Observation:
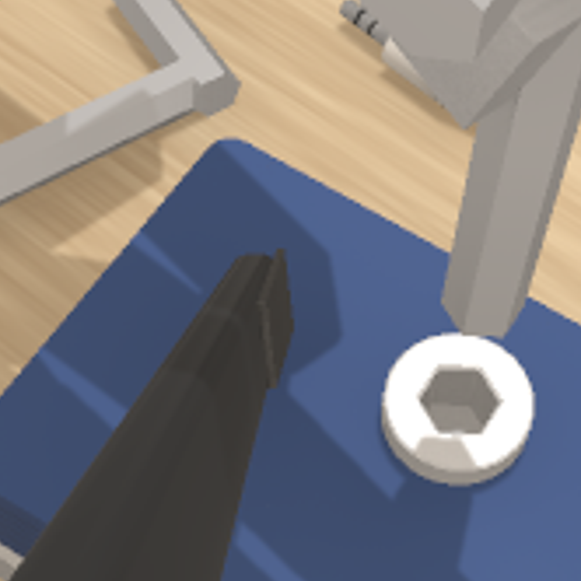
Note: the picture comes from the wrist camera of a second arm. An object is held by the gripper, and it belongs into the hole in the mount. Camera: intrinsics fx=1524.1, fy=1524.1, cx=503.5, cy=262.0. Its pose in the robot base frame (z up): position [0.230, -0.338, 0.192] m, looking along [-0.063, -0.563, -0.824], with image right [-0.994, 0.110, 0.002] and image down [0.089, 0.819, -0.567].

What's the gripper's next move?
It's lined up and straight, so guide it straight in.
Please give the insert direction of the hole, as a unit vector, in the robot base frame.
[0.12, -0.08, -0.99]
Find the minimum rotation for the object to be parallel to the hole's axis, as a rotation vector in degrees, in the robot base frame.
[0, 0, 0]
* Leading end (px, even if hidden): (481, 306)
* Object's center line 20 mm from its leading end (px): (505, 215)
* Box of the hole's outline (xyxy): [421, 367, 497, 432]
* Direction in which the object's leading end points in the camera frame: [-0.13, 0.51, 0.85]
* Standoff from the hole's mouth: 25.3 mm
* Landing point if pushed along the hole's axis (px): (458, 398)
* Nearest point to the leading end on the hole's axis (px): (483, 307)
